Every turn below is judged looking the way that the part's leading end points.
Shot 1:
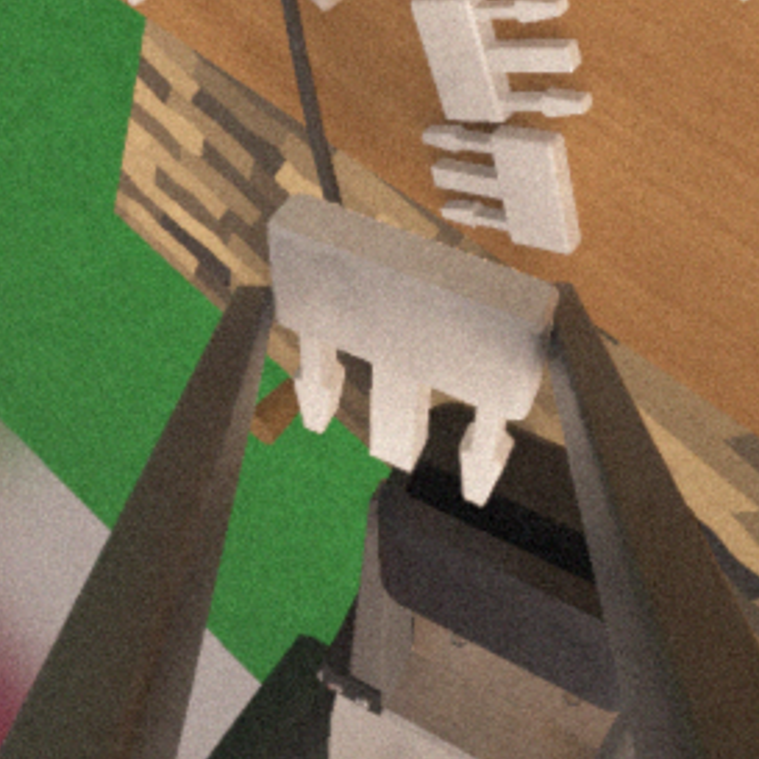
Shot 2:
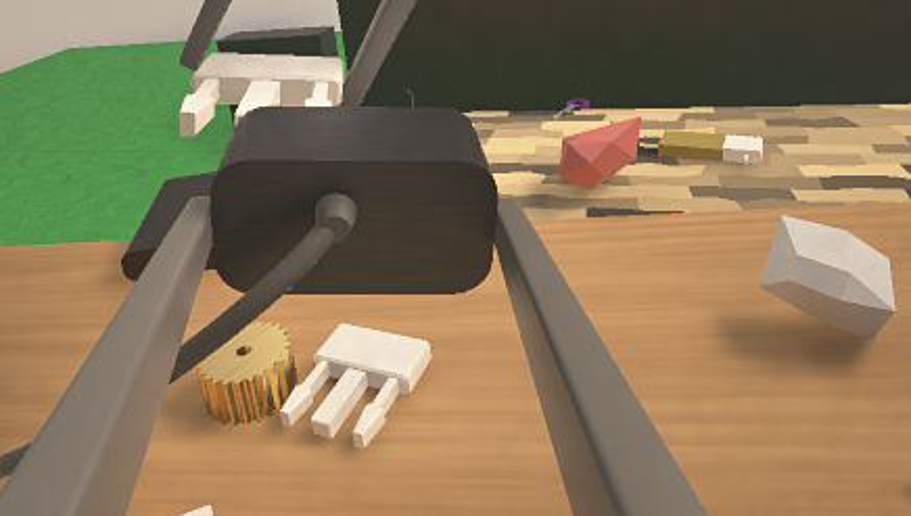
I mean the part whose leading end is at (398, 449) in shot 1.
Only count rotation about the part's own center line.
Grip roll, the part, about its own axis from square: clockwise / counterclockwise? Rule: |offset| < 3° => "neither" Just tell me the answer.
Clockwise
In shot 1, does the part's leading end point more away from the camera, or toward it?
Away
